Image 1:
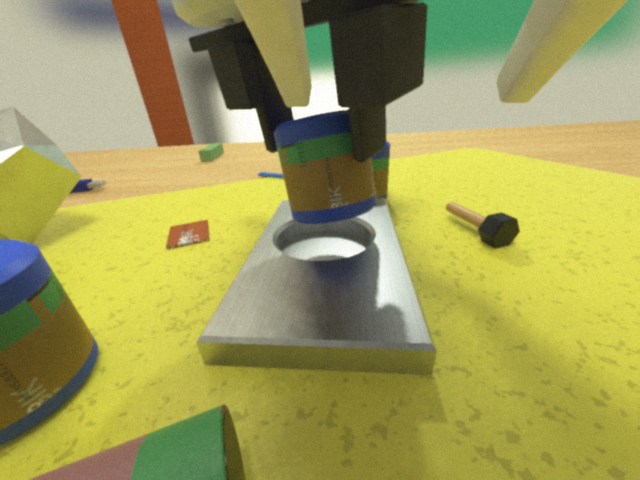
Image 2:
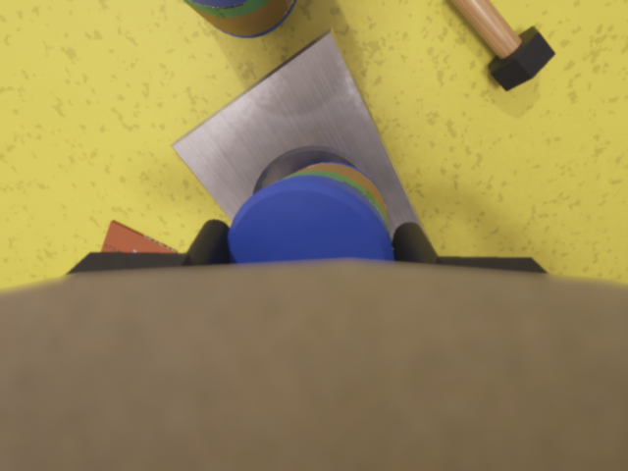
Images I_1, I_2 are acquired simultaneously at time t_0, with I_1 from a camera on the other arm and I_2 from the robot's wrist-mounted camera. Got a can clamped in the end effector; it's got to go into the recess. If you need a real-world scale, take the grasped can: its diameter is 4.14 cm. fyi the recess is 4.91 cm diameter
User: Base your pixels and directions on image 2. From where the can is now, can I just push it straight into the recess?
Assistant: Not yet. Tilt the can's tail end 12° right and 6° farther from the camera, pivoting on its leading end. Move the can 6 mm left. Then push it straight in.
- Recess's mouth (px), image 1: (323, 232)
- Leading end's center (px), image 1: (334, 212)
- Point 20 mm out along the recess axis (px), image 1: (321, 196)
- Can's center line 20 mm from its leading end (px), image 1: (327, 171)
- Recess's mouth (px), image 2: (314, 211)
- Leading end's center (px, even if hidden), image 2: (330, 217)
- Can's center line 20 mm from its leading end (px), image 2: (321, 235)
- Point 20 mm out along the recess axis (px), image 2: (315, 230)
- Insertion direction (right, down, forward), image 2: [-0.01, -0.43, 0.90]
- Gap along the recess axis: 12 mm
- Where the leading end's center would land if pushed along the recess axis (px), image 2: (328, 207)
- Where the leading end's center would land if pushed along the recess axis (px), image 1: (335, 234)
